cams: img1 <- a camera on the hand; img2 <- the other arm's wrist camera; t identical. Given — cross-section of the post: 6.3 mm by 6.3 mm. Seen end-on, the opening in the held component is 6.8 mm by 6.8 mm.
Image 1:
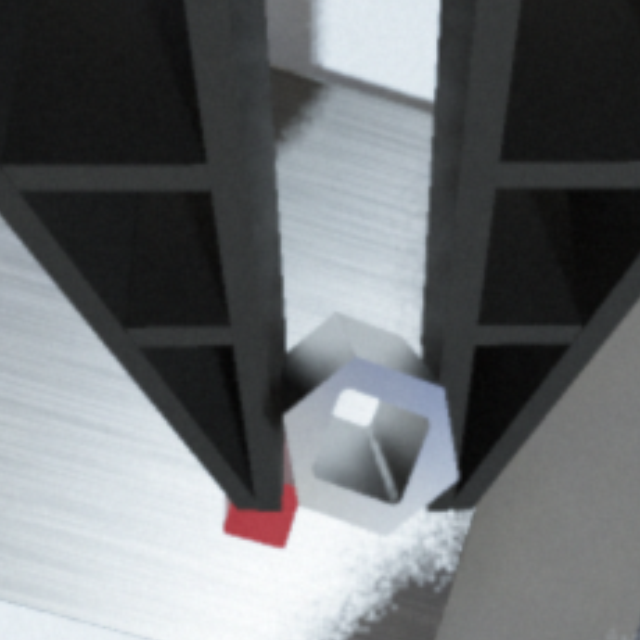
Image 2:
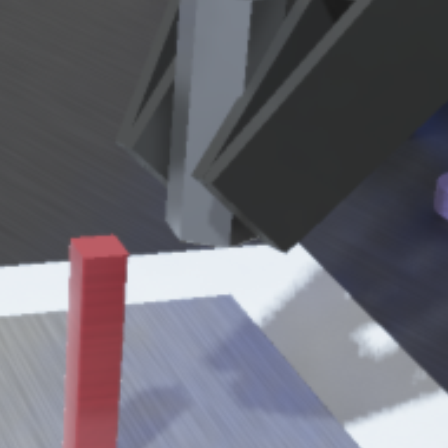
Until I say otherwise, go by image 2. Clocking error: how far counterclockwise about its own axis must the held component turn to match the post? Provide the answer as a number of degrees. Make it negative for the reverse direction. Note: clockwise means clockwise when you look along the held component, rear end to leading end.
+4

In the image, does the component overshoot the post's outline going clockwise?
Yes.

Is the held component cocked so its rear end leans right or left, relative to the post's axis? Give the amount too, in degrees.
0°

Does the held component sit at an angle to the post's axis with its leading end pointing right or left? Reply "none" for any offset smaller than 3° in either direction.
none

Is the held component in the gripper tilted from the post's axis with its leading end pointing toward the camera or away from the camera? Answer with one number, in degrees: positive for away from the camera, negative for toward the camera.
-1

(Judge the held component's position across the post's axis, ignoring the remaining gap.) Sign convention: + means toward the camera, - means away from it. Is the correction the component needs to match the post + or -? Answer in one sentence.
The correction is +.

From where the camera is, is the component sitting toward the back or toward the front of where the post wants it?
back
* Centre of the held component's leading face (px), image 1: [347, 381]
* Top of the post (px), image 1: [262, 511]
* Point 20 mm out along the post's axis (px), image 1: [266, 570]
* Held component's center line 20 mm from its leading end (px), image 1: [360, 418]
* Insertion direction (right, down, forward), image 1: [-0.06, -0.16, 0.99]
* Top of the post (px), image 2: [99, 246]
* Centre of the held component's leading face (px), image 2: [213, 230]
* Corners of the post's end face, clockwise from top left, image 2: [69, 238], [114, 234], [129, 254], [83, 258]
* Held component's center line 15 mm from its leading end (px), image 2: [222, 121]
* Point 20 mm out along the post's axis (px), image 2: [106, 100]
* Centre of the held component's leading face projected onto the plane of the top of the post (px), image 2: [211, 249]
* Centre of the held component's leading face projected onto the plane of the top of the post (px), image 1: [345, 376]

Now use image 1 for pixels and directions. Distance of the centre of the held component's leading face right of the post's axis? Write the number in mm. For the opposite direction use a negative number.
+7.8

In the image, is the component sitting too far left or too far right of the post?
Right
